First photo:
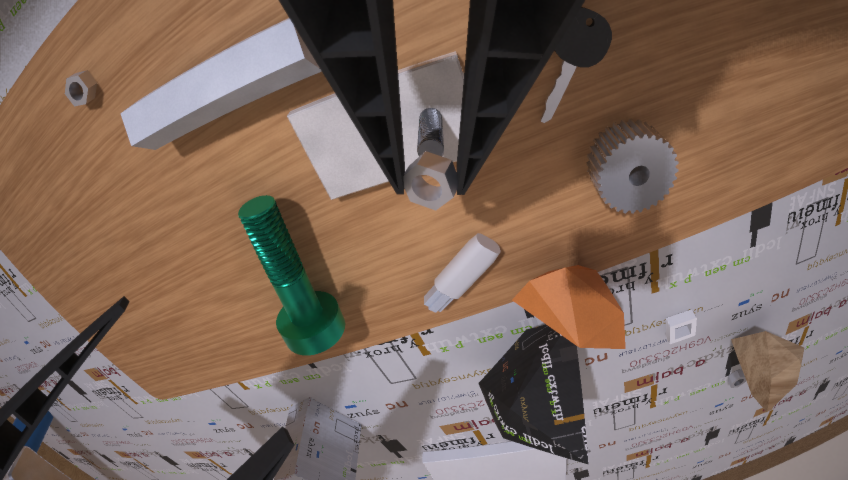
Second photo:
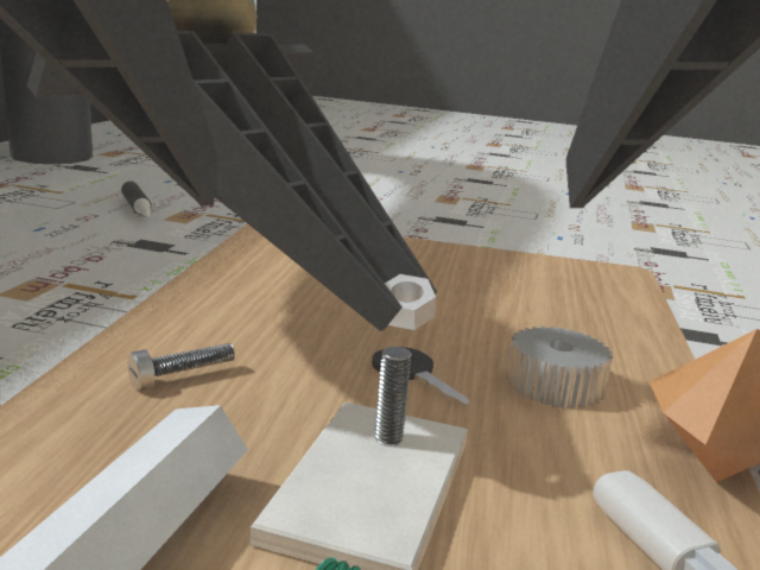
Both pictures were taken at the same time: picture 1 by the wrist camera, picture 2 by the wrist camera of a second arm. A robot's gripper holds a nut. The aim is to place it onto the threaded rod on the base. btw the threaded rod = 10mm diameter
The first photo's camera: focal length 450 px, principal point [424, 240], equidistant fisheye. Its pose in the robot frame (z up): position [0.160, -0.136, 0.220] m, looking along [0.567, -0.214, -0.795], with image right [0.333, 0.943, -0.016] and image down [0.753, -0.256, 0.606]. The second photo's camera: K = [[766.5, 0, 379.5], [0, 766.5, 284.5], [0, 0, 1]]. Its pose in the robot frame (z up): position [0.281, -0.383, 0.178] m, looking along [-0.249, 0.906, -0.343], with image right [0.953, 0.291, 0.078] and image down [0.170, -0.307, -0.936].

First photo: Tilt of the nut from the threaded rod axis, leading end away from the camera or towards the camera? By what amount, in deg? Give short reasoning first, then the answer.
Leading end at [434, 173]
10 mm back along its center line: [425, 190]
If it were straight, that would be at [434, 188]
The difference has a component of 2.9 px away from the camera
At about 2.67 px/mm, that's 2.9 / 2.67 = 1.1 mm
Its rear end leans asin(1.1 / 10) = 6° that way, so its leading end points towards the camera
=> Towards, 6°
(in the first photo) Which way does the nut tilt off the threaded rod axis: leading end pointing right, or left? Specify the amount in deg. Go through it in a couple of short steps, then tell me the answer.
Leading end at [434, 173]
10 mm back along its center line: [425, 190]
If it were straight, that would be at [434, 188]
The difference has a component of 9.9 px left
At about 3.12 px/mm, that's 9.9 / 3.12 = 3.2 mm
Its rear end leans asin(3.2 / 10) = 19° that way, so its leading end points right
=> Right, 19°
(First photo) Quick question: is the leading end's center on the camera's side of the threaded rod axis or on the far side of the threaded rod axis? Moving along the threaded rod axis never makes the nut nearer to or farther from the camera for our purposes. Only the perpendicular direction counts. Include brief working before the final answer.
The first photo: leading end at [434, 173], threaded rod at [430, 151]
The second photo: leading end at [407, 312], threaded rod at [396, 352]
Let g be the gap along the axis, d the offset away from the first photo's camera, and s the offset to the right in the first photo
s ≈ 1.5 mm
In the first photo it looks 7.6 mm out along the axis: 0.44 g + 0.9 d - 0.01 s = 7.6
In the second photo it looks 13.2 mm out along the axis: 0.91 g - 0.23 d + 0.36 s = 13.2
Solving: g = 14.3 mm, d = 1.5 mm
=> Far side
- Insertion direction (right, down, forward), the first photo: [0.02, -0.61, 0.80]
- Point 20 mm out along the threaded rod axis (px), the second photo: [402, 295]
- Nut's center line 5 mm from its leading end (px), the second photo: [407, 300]
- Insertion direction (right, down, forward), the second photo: [-0.08, 0.94, 0.34]
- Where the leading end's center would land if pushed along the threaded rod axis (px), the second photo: [403, 352]
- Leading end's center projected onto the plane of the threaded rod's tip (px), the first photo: [434, 154]
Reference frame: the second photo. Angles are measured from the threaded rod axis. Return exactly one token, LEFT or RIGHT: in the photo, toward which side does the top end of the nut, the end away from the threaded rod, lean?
LEFT
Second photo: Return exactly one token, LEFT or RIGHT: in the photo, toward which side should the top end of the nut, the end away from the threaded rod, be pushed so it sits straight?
RIGHT
